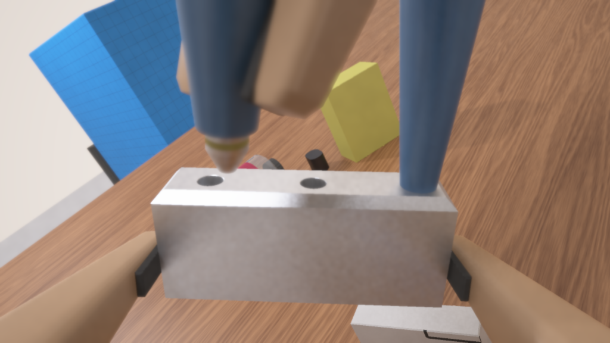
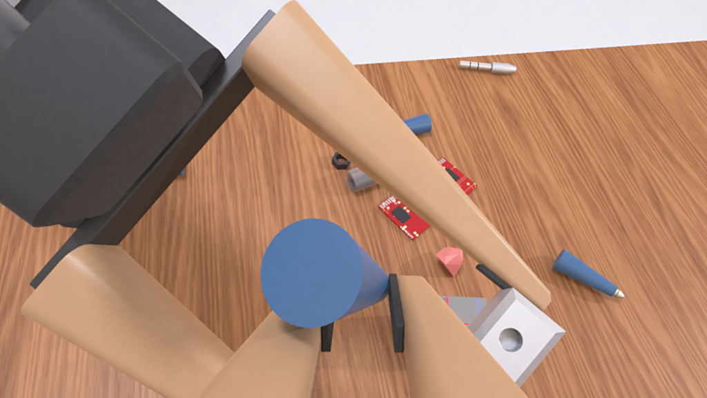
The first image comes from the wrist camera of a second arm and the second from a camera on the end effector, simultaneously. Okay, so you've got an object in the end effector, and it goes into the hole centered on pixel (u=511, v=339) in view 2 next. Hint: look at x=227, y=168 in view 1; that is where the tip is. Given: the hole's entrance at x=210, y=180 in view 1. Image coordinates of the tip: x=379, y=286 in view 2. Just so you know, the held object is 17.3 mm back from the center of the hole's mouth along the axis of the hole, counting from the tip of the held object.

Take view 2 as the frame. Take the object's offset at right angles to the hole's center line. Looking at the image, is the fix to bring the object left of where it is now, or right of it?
The fix is to bring it right.
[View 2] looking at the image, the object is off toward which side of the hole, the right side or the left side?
the left side
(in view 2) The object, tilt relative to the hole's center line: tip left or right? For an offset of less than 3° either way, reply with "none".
Right
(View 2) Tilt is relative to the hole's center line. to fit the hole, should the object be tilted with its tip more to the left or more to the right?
left
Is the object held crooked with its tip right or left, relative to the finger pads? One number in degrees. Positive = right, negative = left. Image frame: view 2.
14.2
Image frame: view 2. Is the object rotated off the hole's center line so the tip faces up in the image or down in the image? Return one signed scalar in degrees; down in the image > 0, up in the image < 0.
0.4
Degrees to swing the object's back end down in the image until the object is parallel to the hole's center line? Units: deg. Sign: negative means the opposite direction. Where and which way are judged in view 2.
0.4
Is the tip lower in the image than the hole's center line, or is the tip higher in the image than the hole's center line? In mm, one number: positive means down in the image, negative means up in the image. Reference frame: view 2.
-13.2
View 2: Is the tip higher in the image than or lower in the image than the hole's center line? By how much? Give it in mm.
13.2 mm higher
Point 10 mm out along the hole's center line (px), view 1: x=206, y=138
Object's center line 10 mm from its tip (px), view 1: x=227, y=100
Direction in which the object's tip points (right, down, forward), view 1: [-0.09, 0.87, 0.49]
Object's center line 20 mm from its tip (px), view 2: x=358, y=281
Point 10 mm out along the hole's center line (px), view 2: x=518, y=342
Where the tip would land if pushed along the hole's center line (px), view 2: x=384, y=288
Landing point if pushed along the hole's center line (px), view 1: x=234, y=271
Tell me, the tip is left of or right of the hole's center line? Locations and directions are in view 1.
Right
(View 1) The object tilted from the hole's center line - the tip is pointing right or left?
Left
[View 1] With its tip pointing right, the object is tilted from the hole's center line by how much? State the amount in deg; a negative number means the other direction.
-3.1
